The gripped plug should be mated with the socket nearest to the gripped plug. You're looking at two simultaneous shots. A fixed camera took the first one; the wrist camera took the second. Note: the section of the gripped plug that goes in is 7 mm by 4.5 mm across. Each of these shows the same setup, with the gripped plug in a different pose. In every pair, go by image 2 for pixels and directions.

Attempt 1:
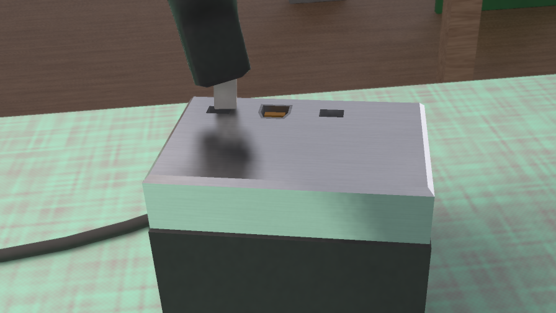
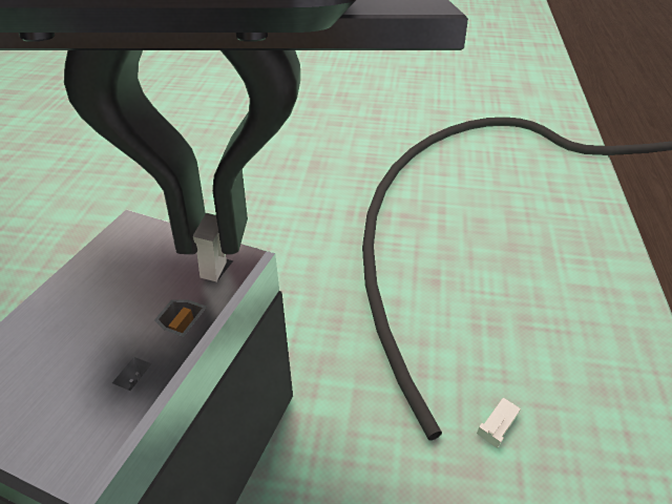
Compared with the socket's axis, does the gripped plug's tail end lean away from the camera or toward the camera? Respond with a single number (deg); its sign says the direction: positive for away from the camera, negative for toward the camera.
-6.4

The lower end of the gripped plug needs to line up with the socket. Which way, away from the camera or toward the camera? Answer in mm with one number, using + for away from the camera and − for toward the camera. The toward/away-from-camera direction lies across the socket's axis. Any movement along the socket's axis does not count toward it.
2

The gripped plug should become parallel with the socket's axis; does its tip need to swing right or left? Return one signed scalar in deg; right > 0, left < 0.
4.9

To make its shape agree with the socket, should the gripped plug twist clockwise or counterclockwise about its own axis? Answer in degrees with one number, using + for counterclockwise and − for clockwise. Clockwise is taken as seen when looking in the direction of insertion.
-10.2

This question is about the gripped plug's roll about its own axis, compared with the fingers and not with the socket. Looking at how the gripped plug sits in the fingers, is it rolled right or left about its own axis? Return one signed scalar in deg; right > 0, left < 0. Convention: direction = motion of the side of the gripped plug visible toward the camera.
-12.6
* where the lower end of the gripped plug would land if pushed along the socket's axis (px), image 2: (214, 273)
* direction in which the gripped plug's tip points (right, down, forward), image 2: [-0.12, 0.66, 0.74]

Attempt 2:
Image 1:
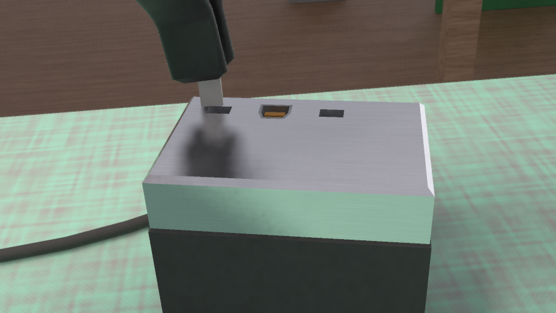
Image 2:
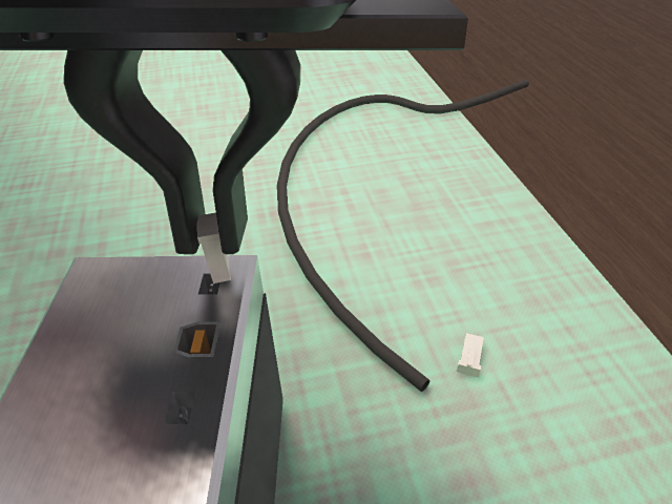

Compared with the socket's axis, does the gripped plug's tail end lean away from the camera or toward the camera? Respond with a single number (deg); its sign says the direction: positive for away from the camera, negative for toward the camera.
1.6

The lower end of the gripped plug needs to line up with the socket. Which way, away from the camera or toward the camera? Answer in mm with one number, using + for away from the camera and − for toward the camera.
-2

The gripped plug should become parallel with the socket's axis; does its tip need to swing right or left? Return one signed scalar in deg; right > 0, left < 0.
-2.0

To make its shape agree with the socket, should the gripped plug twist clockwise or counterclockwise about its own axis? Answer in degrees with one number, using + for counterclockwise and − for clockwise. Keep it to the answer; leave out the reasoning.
-12.9

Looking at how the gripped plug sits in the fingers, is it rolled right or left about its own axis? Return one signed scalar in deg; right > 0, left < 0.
12.8
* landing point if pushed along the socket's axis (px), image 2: (222, 276)
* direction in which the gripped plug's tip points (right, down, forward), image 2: [0.06, 0.74, 0.67]

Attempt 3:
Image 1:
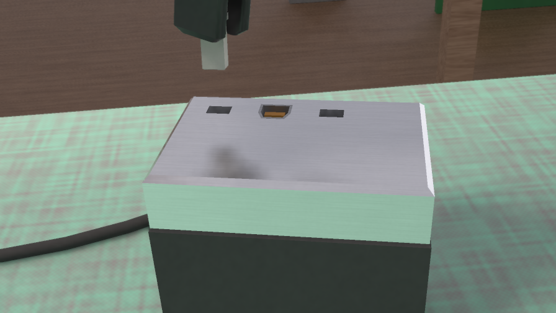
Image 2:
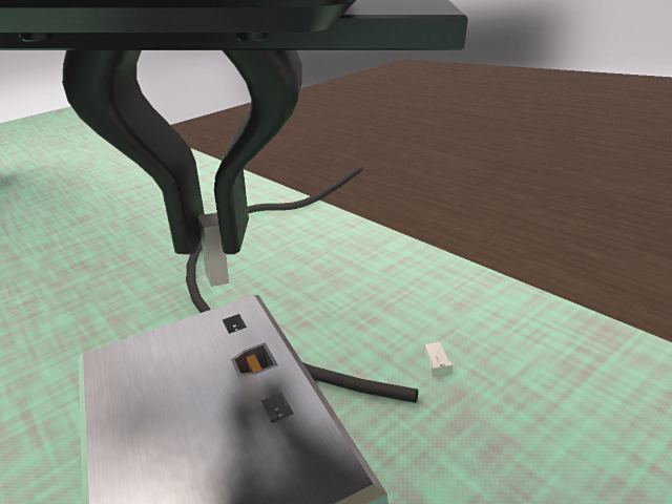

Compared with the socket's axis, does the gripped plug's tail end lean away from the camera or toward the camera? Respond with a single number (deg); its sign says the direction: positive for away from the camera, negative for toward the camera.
0.9

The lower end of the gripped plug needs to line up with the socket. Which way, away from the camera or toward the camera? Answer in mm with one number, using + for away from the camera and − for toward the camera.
1

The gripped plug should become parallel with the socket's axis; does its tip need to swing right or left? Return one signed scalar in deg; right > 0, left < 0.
7.7

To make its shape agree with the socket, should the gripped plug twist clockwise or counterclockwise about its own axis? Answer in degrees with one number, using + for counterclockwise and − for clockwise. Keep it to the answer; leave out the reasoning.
0.5

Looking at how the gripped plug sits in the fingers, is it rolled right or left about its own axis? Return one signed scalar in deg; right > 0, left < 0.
24.3
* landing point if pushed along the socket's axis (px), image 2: (229, 326)
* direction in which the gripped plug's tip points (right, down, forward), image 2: [0.00, 0.90, 0.43]
